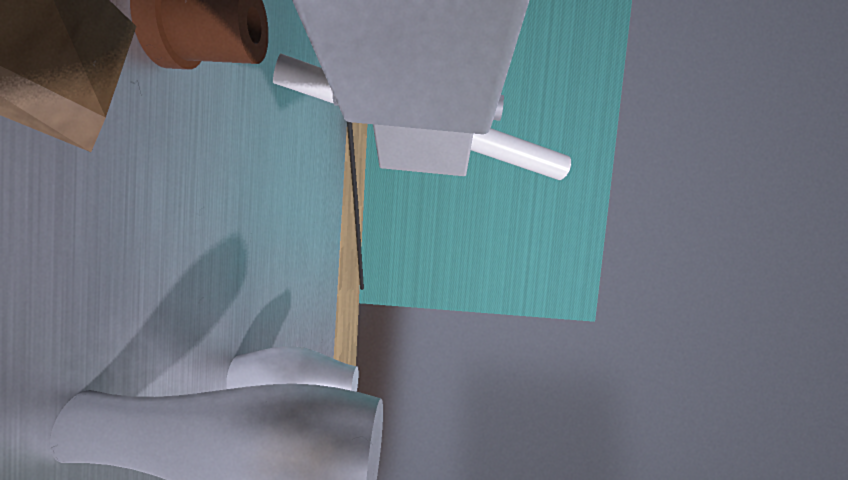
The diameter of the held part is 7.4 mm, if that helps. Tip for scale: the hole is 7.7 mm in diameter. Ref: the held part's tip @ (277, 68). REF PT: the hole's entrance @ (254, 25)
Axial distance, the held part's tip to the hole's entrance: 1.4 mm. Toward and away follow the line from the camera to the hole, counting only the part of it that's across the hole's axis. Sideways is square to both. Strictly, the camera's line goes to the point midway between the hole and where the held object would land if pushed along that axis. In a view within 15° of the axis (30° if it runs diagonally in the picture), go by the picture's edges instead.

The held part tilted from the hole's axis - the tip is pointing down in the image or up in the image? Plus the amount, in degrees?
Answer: up, 17°
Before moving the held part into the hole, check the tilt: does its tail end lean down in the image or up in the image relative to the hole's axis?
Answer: down
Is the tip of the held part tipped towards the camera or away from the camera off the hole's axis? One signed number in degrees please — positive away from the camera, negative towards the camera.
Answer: -11
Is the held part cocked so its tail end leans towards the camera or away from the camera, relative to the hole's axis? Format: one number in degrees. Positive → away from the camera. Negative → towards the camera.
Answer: +11
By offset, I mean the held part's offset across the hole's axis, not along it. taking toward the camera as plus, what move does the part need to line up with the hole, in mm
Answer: +8.4 mm
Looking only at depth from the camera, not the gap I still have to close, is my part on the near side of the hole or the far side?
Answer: It's on the far side.
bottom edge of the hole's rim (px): (256, 44)
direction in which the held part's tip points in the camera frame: [-0.94, -0.26, -0.23]
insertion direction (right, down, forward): [-1.00, -0.07, 0.05]
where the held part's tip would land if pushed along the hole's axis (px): (271, 68)
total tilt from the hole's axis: 20°
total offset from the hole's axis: 12.4 mm
